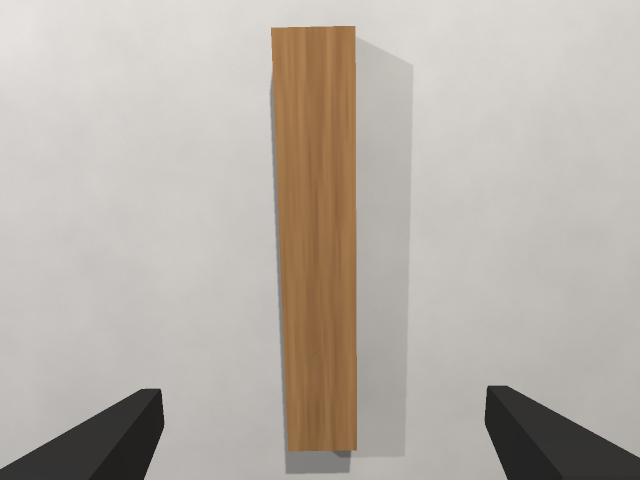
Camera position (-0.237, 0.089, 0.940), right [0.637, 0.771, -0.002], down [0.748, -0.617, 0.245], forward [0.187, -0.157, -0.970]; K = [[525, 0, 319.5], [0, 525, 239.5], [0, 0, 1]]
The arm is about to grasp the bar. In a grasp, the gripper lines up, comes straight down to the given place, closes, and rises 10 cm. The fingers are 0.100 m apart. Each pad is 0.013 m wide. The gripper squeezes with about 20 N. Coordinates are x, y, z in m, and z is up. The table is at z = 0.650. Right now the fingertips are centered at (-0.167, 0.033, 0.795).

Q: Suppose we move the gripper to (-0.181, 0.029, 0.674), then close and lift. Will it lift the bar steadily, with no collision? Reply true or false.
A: true

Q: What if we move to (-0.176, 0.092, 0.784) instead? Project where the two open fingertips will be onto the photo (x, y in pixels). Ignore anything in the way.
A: (293, 259) and (616, 256)

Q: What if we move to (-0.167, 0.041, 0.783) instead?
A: (192, 372) and (495, 369)

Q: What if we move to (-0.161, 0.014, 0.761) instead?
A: (163, 397) and (426, 394)

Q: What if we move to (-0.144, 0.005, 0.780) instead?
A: (165, 474) and (447, 471)
